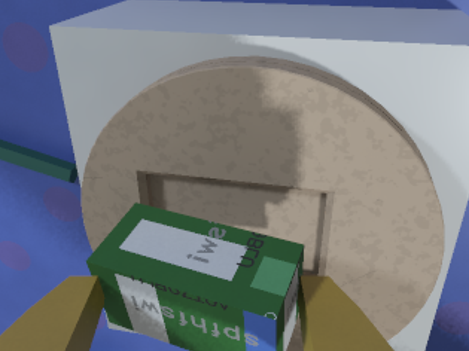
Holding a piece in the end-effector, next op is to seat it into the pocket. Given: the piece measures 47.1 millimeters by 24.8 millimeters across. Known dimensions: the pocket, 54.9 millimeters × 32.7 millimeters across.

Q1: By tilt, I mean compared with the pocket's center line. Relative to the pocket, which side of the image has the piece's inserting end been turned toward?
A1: Right
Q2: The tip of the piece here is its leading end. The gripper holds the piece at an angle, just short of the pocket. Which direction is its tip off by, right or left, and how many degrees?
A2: Right, 6 degrees
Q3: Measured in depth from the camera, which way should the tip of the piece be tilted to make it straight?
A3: Away from the camera
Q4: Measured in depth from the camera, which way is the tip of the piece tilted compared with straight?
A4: Toward the camera
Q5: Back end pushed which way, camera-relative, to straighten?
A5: Toward the camera.
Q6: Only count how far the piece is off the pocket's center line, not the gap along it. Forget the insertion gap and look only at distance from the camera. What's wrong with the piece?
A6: Too close to the camera.
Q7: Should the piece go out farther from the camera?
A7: Yes
